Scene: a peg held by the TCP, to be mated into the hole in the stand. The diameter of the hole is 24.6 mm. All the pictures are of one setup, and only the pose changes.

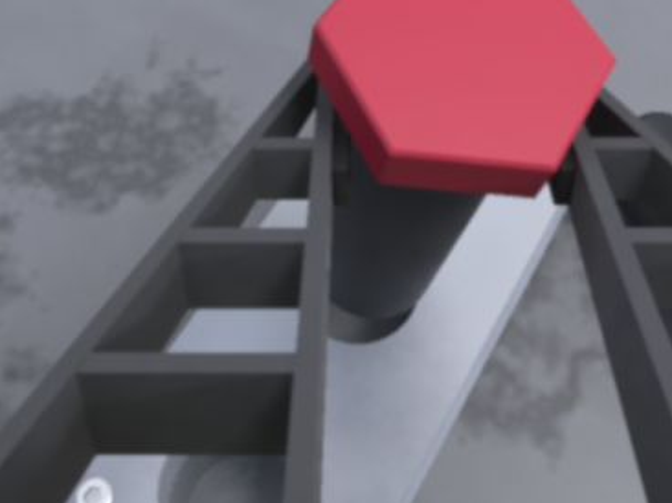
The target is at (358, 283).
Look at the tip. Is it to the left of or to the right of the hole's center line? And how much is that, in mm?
2.4 mm right
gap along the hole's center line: 11.2 mm

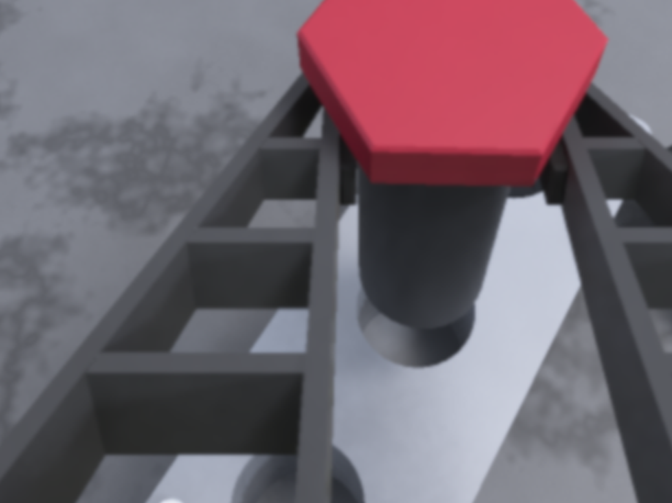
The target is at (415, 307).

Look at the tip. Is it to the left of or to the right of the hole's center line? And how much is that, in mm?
0.0 mm
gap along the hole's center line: 19.5 mm

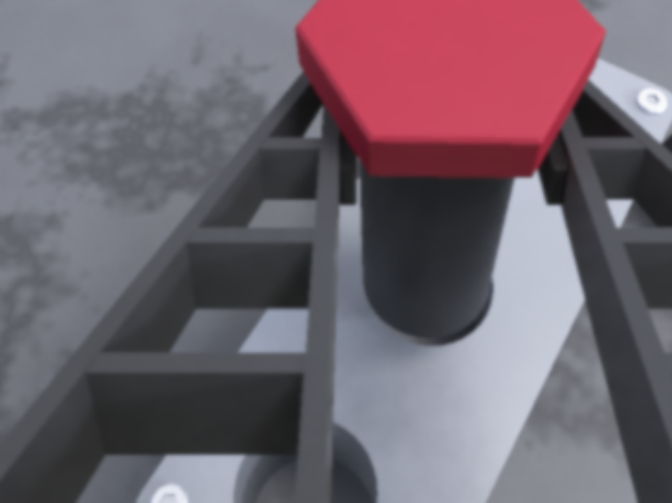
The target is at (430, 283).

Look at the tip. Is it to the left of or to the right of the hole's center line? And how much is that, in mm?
0.9 mm left
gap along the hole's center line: 6.6 mm

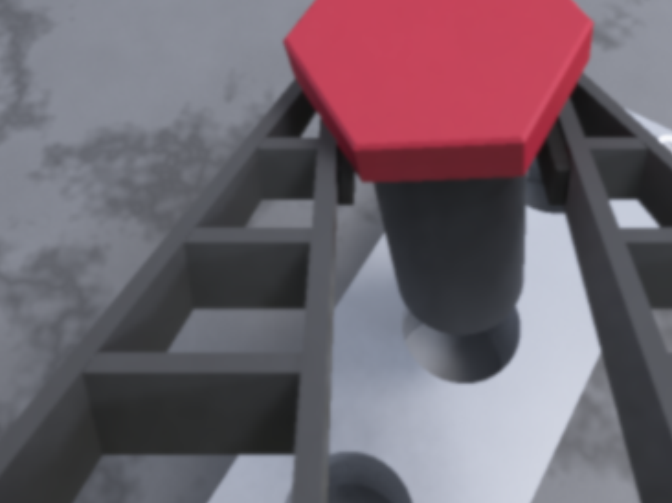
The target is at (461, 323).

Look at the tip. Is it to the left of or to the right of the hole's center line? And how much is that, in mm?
2.3 mm left
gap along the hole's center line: 22.6 mm

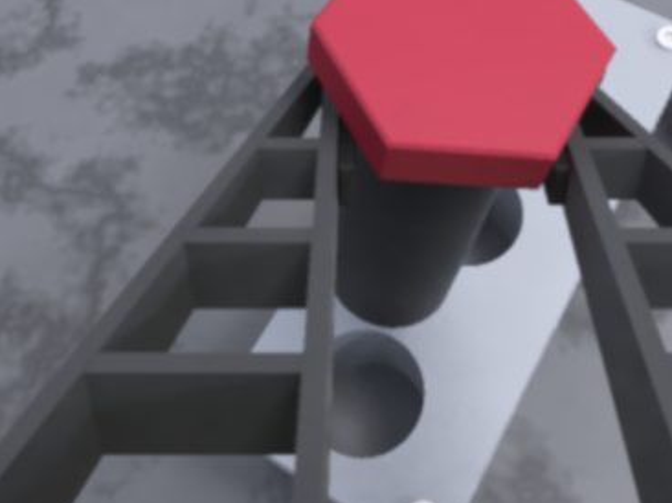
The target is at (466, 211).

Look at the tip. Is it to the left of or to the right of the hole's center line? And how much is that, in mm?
15.9 mm left
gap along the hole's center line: 21.4 mm

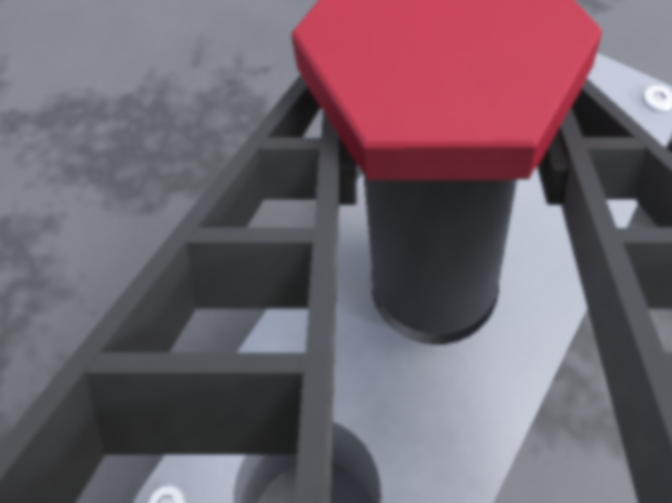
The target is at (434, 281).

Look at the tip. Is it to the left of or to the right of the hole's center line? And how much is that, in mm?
0.1 mm right
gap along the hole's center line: 2.9 mm

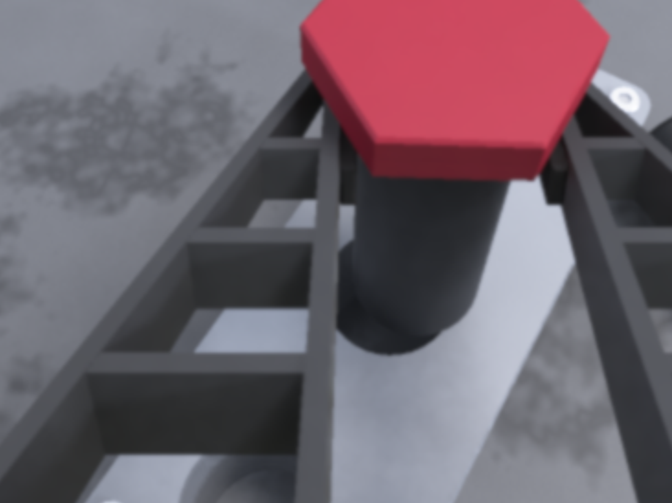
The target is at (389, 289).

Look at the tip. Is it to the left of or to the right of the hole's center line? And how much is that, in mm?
4.5 mm right
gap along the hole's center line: 0.5 mm

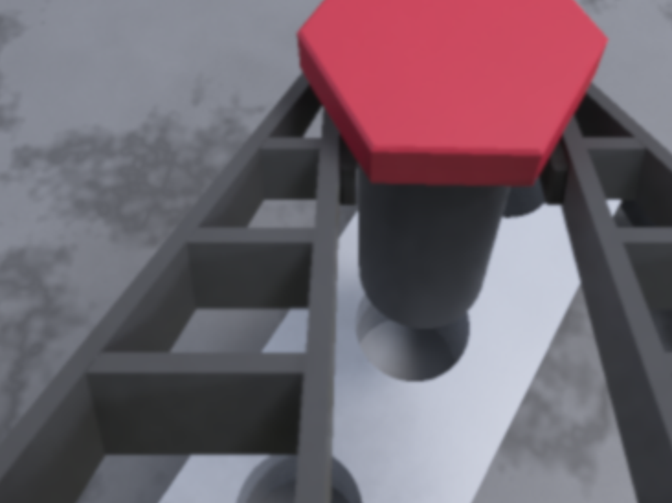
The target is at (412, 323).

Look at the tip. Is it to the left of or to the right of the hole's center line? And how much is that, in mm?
0.3 mm left
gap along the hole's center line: 28.5 mm
